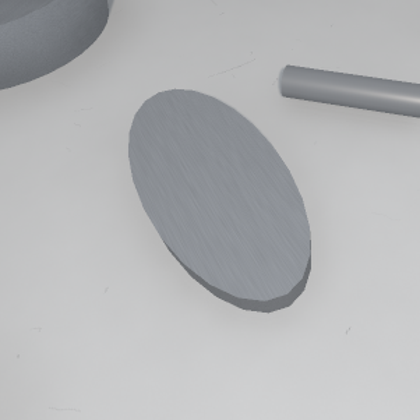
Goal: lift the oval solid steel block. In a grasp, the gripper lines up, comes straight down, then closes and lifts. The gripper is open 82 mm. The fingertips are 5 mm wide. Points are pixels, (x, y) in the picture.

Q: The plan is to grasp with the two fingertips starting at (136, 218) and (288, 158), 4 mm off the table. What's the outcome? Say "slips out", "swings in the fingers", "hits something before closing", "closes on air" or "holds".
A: holds
